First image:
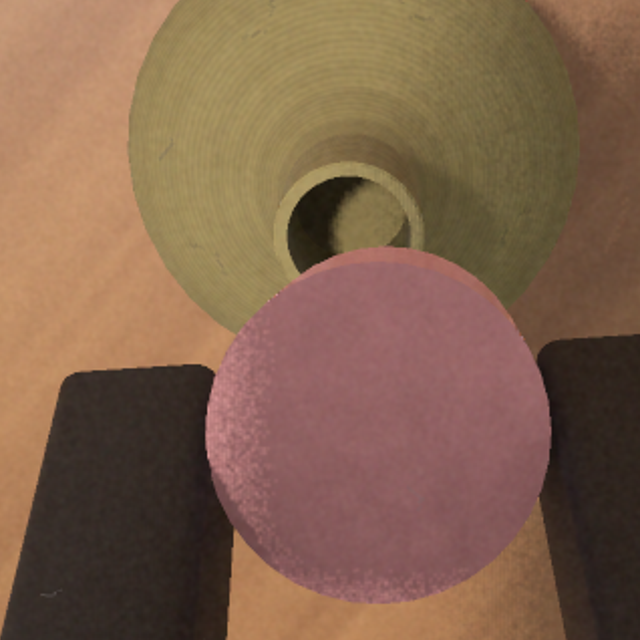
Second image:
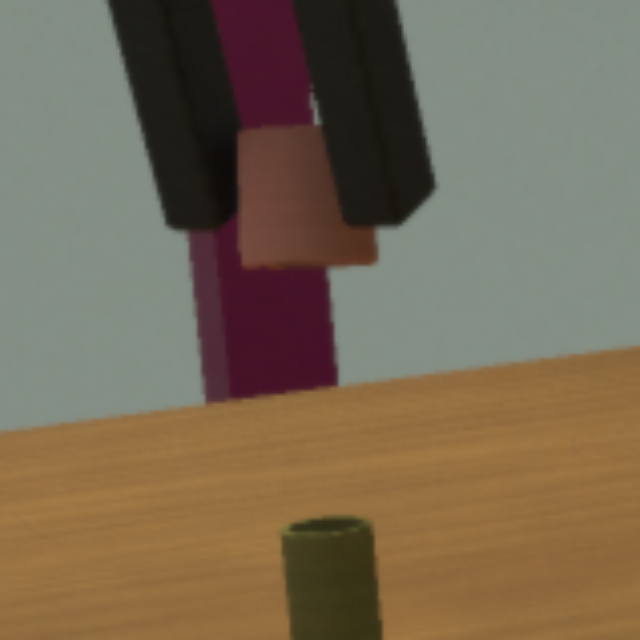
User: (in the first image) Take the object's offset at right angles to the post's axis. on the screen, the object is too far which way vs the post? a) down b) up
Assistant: a
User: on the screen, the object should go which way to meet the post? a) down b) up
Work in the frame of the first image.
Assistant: b
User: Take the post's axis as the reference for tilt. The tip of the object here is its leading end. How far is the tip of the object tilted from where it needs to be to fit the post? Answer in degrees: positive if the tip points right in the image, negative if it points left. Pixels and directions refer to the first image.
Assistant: +2°
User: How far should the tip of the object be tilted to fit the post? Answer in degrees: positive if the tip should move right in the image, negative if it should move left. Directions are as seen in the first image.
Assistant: -2°
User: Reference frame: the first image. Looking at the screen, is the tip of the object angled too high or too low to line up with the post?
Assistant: Too low
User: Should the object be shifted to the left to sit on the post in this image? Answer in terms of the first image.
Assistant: Yes
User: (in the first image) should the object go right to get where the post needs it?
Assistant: no
